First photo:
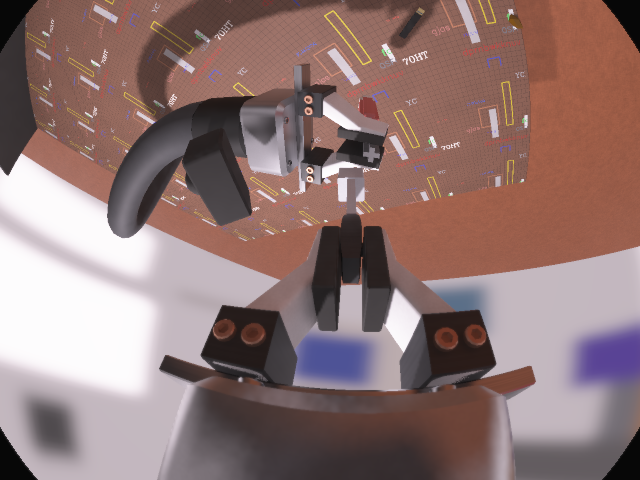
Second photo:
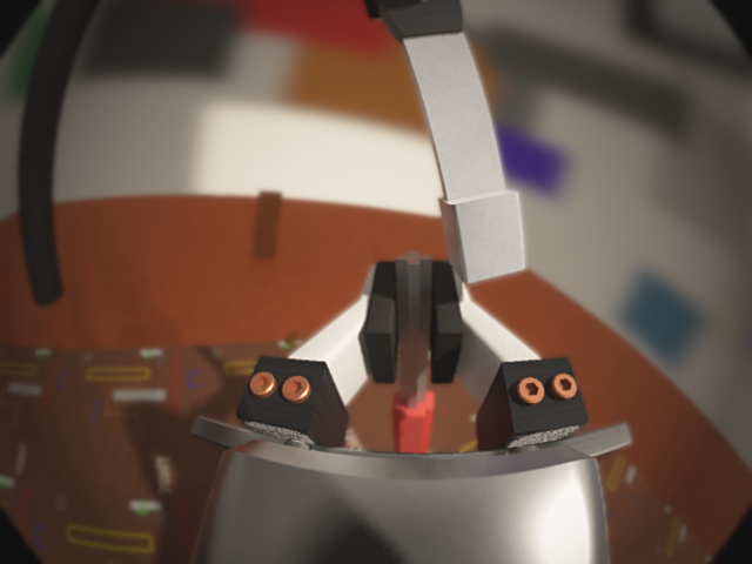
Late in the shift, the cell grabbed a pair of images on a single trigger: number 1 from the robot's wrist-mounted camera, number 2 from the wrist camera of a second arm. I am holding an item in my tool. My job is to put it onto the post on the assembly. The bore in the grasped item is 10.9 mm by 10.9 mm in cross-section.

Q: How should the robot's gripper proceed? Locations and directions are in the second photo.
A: Swing the item's back end 11 deg right, pivoting on its leading end. Roll it 7 deg clockwise, as seen from its back end. Move the item 20.1 mm left and 8.9 mm away from the camera. Then guide it straight on.
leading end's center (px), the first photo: (351, 178)
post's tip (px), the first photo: (371, 155)
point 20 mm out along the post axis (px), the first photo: (372, 170)
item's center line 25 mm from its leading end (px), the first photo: (351, 194)
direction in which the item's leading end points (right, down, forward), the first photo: [0.11, -0.61, 0.78]
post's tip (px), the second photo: (413, 257)
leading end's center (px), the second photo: (485, 265)
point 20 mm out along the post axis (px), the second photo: (411, 190)
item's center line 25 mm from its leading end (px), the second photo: (469, 168)
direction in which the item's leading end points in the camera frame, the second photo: [0.26, 0.89, 0.37]
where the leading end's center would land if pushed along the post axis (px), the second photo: (484, 272)
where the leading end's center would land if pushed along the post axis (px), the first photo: (351, 176)

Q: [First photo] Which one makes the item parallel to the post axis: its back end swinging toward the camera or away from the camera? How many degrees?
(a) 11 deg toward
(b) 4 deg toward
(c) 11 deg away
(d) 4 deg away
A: c

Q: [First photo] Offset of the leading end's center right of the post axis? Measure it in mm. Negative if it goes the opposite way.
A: -13.3
